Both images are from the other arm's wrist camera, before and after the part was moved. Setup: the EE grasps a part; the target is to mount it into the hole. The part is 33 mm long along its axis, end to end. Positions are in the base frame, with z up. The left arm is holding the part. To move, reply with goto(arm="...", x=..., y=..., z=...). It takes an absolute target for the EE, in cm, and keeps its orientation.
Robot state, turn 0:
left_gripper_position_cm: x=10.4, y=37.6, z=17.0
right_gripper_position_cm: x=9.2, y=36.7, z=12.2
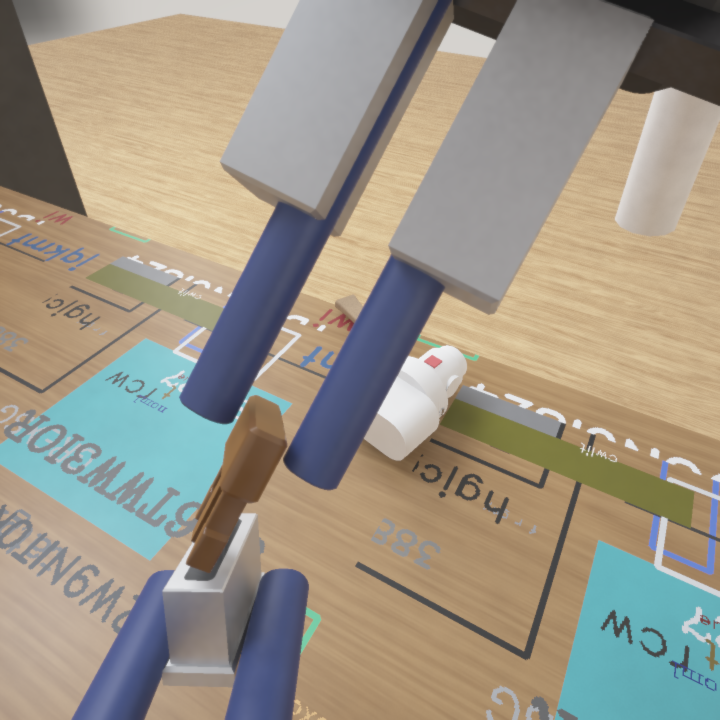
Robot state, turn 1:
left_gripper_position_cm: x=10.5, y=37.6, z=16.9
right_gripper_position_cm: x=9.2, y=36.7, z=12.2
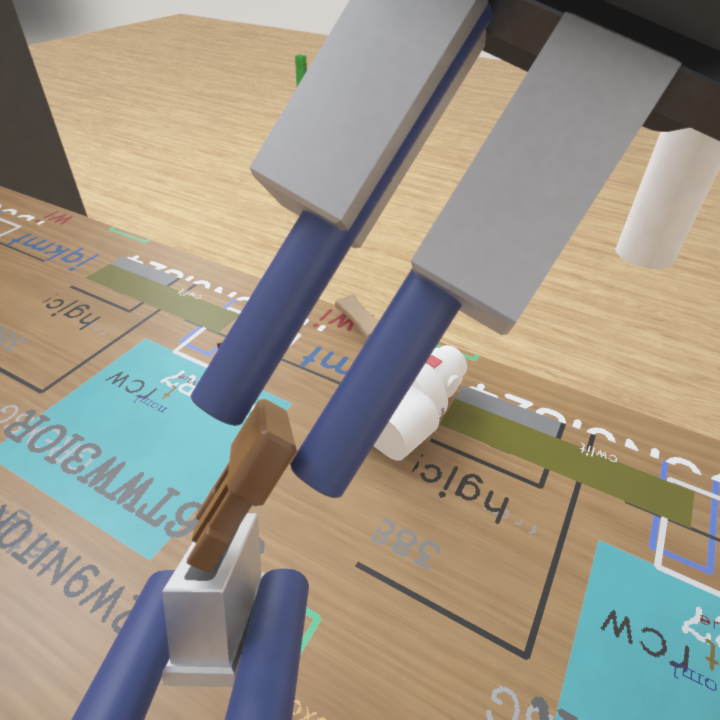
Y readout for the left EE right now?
37.6 cm
